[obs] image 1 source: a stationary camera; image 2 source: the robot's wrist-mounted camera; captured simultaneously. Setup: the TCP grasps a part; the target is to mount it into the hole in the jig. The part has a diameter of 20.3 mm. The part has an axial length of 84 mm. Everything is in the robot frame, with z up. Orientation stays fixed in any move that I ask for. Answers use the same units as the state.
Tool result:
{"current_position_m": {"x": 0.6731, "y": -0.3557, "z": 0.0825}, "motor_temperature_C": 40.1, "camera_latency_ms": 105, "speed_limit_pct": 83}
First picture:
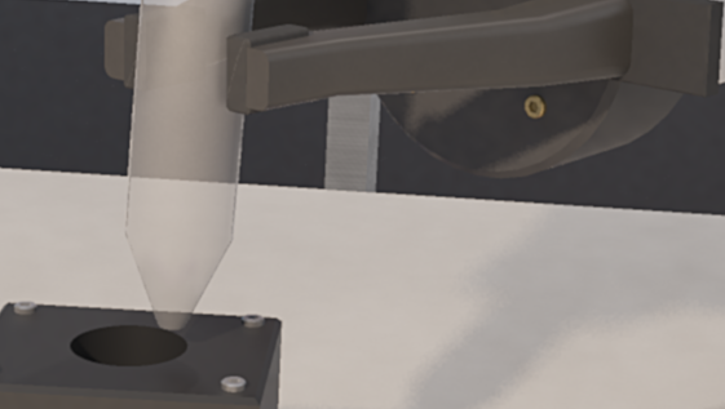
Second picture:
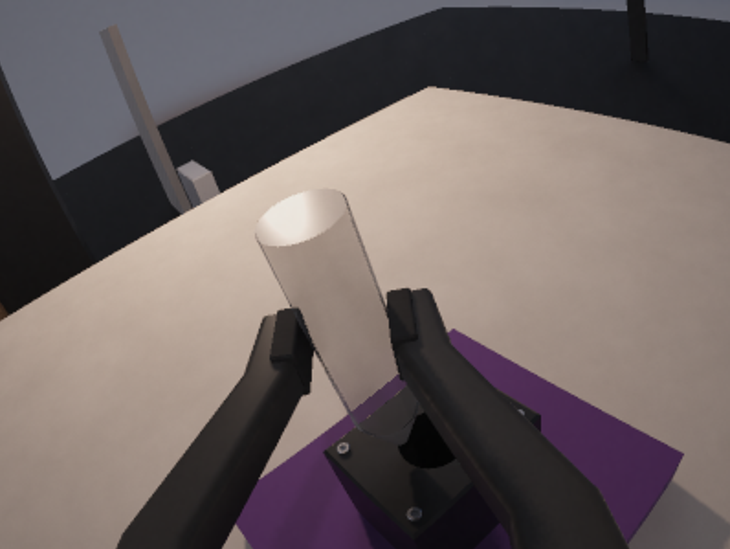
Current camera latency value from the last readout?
105 ms
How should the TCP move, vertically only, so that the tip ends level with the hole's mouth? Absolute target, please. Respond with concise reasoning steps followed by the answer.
Now at {"x": 0.6731, "y": -0.3557, "z": 0.0825}
Move by {"x": 0.0000, "y": 0.0000, "z": -0.0063}
x: 0.6731 + 0.0000 = 0.6731
y: -0.3557 + 0.0000 = -0.3557
z: 0.0825 - 0.0063 = 0.0762
So: {"x": 0.6731, "y": -0.3557, "z": 0.0762}
